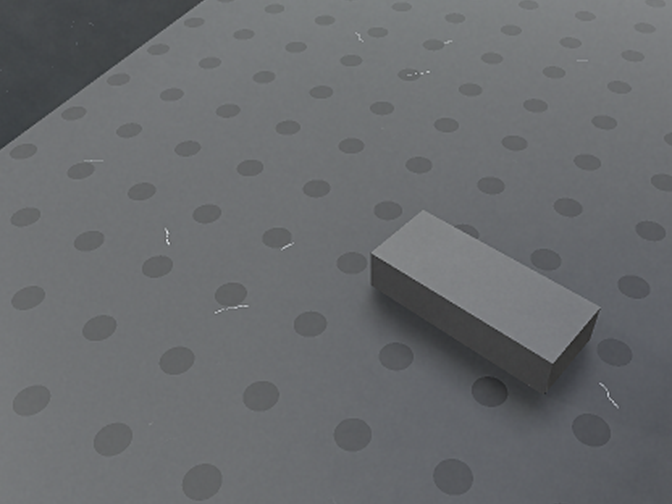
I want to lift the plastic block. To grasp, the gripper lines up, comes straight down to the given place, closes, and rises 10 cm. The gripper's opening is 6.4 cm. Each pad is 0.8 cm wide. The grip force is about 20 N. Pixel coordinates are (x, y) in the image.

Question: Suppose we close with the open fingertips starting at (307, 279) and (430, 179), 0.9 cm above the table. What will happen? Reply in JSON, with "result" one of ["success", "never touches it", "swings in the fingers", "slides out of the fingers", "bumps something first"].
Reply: {"result": "never touches it"}
